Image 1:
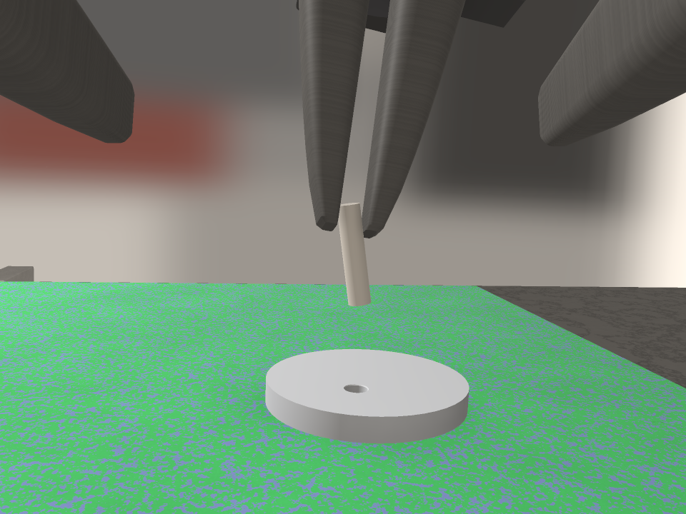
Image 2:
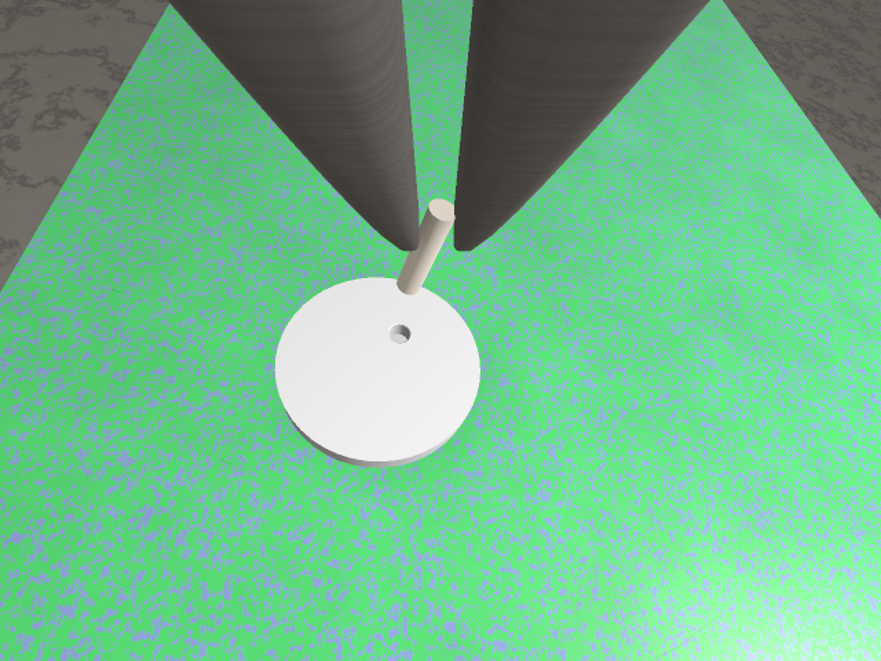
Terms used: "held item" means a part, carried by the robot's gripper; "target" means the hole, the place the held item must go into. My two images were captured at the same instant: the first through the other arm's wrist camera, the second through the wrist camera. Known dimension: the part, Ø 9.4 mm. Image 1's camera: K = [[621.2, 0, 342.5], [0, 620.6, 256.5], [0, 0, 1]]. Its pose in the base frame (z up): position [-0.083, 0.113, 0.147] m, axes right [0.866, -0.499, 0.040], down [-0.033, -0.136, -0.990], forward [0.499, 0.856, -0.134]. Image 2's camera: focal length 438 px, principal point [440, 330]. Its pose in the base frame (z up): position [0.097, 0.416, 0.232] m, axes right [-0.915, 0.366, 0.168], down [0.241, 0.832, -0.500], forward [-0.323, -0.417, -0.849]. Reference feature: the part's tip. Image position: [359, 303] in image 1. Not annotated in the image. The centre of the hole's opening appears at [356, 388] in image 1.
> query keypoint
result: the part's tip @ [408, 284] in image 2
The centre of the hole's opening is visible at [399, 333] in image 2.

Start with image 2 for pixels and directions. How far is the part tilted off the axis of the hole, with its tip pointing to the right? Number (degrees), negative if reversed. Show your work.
Tip at [408, 284]
30 mm back along its center line: [432, 233]
If it were straight, that would be at [418, 231]
The difference has a component of 14.4 px to the right
At about 3.03 px/mm, that's 14.4 / 3.03 = 4.8 mm
Its back end leans asin(4.8 / 30) = 9° that way, so its tip points to the left
Answer: -9
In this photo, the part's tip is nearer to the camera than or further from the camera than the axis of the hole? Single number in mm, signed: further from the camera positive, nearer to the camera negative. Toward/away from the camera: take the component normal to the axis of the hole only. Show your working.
Image 2: tip at [408, 284], hole at [399, 333]
Image 1: tip at [359, 303], hole at [356, 388]
Let g be the gap along the axis, d the offset away from image 2's camera, and s the offset to the right in image 2
s ≈ 0.1 mm
In image 2 it looks 19.1 mm out along the axis: 0.5 g + 0.86 d = 19.1
In image 1 it looks 34.3 mm out along the axis: 0.94 g - 0.33 d - 0.02 s = 34.3
Solving: g = 36.8 mm, d = 0.8 mm
Answer: +0.8
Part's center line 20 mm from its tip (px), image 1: [354, 255]
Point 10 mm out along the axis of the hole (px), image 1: [357, 365]
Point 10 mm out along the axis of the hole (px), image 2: [401, 322]
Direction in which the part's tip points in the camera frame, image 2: [-0.32, 0.49, 0.81]
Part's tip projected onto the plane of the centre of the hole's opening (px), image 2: [400, 332]
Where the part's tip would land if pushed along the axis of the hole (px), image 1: [356, 389]
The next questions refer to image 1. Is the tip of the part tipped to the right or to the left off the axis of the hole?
Right
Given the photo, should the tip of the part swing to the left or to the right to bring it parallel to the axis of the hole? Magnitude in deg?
Left, 9°
